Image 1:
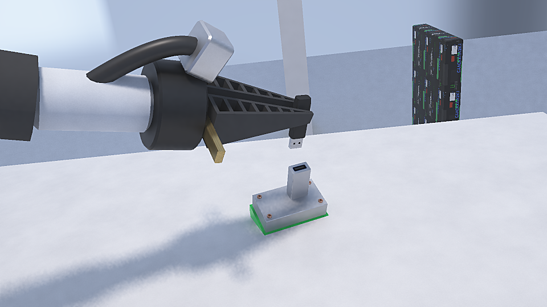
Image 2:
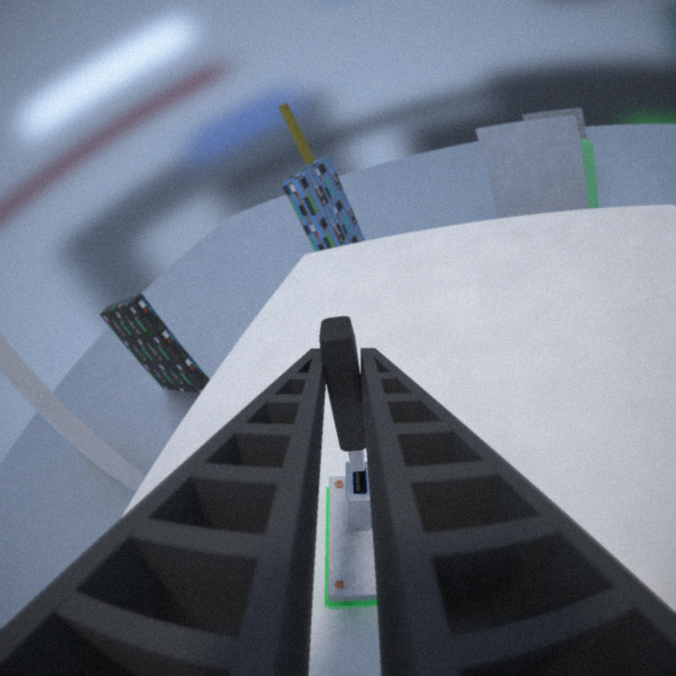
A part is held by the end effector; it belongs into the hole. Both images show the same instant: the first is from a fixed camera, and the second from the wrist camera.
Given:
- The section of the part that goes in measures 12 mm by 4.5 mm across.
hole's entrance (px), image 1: (299, 167)
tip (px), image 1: (294, 147)
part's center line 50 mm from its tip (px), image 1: (302, 99)
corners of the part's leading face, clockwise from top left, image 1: (288, 146), (299, 145), (301, 147), (290, 149)
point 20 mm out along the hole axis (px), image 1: (301, 153)
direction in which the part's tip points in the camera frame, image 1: [-0.11, 0.84, 0.54]
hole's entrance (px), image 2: (359, 480)
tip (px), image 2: (357, 458)
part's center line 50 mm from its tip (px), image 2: (336, 335)
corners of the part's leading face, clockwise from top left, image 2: (351, 446), (363, 445), (364, 471), (351, 472)
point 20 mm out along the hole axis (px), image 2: (361, 455)
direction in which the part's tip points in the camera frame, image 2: [0.15, 0.86, 0.49]
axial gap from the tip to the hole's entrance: 28.0 mm
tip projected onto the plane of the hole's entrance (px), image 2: (356, 493)
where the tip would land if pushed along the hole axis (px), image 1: (293, 168)

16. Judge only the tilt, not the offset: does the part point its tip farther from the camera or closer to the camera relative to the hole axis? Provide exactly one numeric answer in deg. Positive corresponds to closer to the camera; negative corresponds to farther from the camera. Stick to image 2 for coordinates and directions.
7

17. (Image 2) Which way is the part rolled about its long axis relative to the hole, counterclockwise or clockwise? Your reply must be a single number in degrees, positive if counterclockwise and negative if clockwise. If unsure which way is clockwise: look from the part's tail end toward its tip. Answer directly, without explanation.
0

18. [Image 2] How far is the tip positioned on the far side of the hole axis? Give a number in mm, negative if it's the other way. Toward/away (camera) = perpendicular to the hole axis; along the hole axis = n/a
-6.5

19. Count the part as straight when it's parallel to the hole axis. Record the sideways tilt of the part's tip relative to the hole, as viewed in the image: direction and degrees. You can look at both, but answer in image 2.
Right, 8°

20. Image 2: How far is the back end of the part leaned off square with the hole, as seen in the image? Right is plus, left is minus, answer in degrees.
-8°
